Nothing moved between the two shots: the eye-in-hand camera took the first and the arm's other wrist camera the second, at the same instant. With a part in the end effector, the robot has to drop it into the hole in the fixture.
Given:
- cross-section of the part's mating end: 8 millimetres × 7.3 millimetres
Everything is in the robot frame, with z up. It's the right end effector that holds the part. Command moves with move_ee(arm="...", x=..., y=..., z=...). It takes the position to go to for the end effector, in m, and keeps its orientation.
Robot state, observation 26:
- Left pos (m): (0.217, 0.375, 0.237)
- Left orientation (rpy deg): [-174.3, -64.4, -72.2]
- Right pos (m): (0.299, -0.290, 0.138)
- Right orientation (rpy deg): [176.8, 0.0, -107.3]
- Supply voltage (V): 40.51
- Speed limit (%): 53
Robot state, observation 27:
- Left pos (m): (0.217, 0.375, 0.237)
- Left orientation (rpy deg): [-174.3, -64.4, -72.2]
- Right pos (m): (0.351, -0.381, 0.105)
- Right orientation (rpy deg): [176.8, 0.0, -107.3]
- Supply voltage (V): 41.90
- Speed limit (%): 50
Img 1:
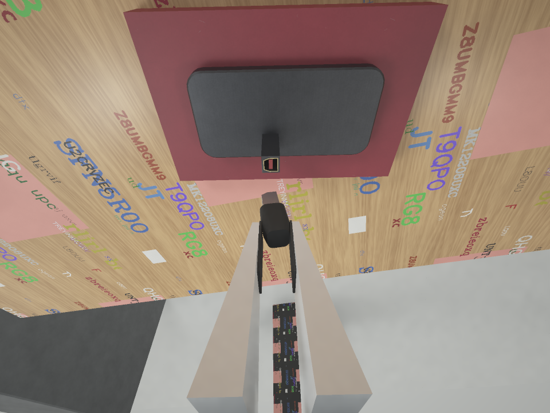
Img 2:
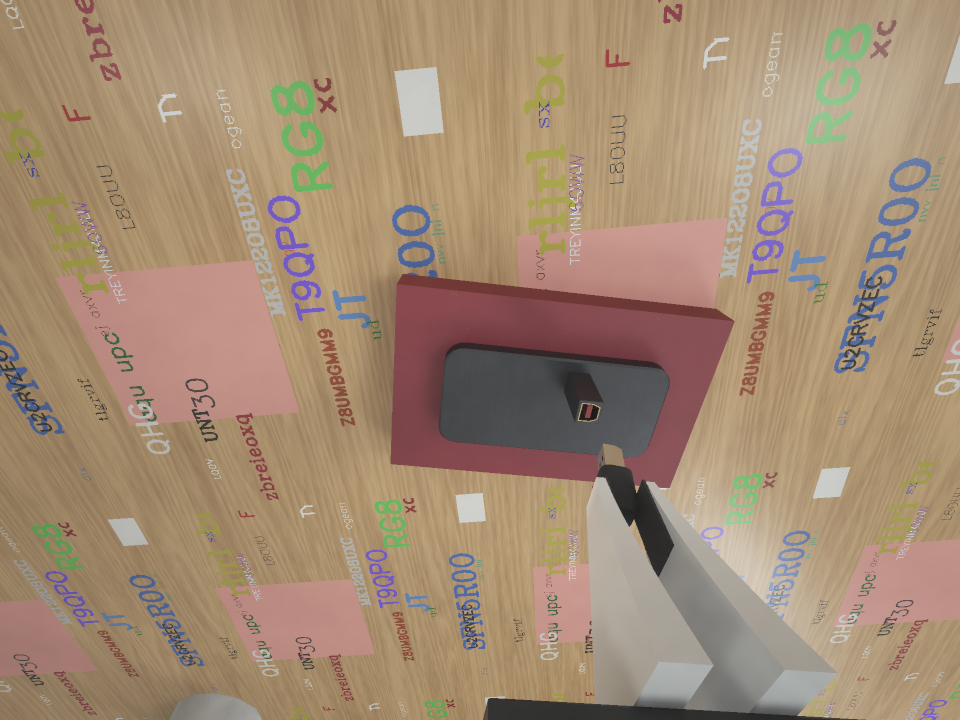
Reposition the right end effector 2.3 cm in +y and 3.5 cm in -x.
move_ee(arm="right", x=0.316, y=-0.358, z=0.105)

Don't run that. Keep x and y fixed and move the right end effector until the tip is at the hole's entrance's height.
move_ee(arm="right", x=0.351, y=-0.381, z=0.077)

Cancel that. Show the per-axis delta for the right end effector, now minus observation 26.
(0.052, -0.091, -0.033)
